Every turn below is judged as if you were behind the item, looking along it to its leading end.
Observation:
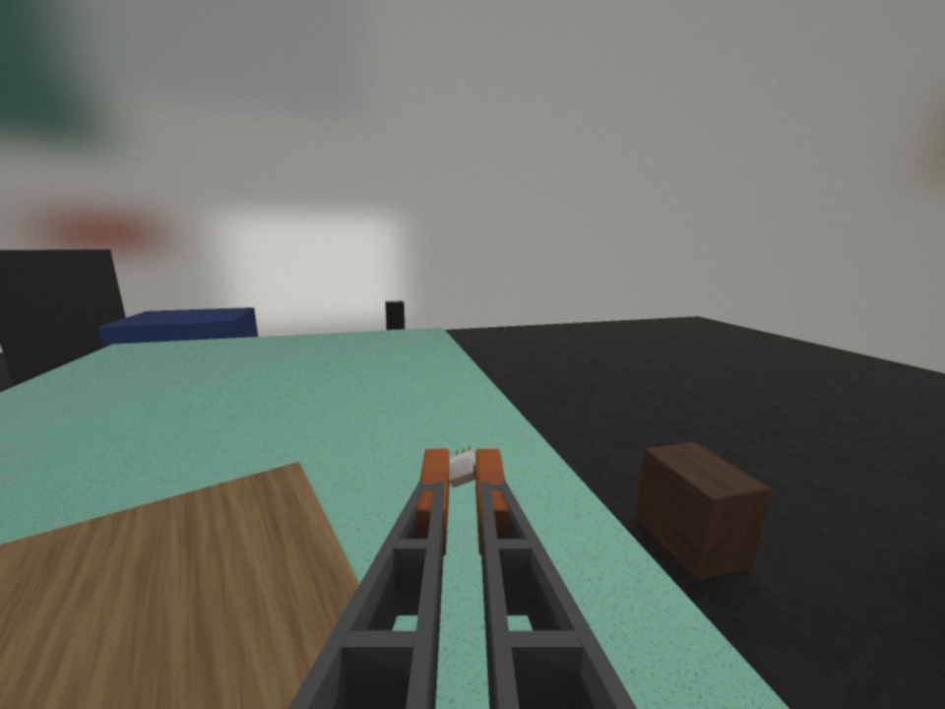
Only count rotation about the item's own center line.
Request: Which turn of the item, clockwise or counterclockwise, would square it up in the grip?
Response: Clockwise
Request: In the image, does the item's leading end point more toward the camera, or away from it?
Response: Away
